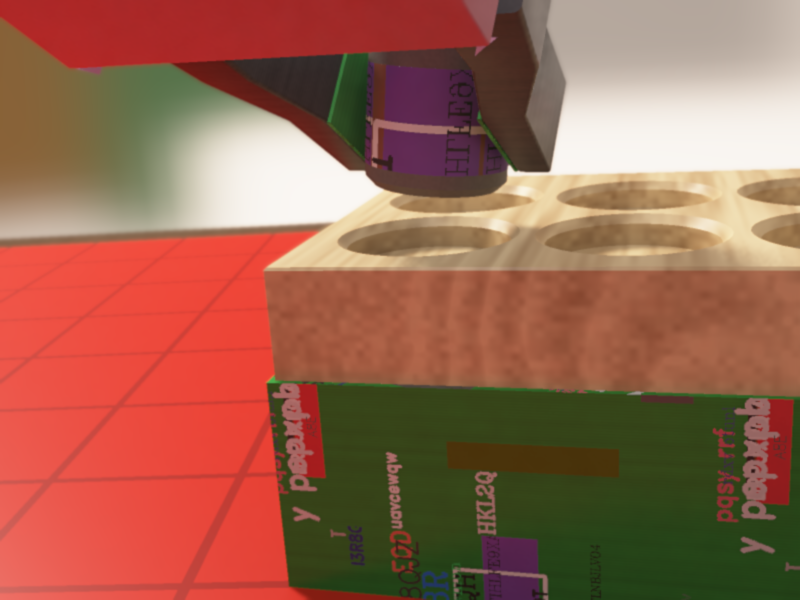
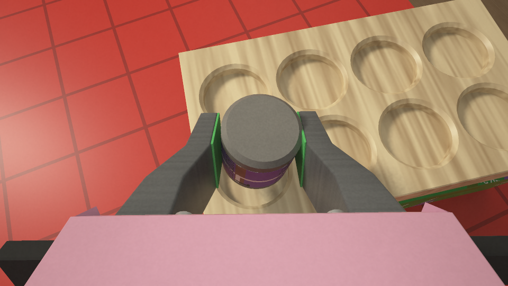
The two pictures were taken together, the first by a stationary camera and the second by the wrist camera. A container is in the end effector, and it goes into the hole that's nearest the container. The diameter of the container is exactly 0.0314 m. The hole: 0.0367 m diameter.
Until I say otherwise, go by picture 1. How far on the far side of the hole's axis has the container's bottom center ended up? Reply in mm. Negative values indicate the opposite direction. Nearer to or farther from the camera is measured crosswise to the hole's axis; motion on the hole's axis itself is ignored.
1.3

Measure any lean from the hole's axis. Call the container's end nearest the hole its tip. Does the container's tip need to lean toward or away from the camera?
It needs to lean toward the camera.
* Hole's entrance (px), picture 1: (428, 234)
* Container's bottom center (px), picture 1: (435, 185)
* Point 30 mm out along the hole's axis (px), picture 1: (420, 97)
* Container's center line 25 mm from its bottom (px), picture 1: (441, 69)
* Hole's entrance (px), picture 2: (252, 168)
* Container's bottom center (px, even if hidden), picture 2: (254, 157)
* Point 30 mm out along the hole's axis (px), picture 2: (250, 147)
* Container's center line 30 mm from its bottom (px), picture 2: (262, 130)
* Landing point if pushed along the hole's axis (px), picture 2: (255, 164)
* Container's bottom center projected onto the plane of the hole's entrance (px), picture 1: (438, 232)
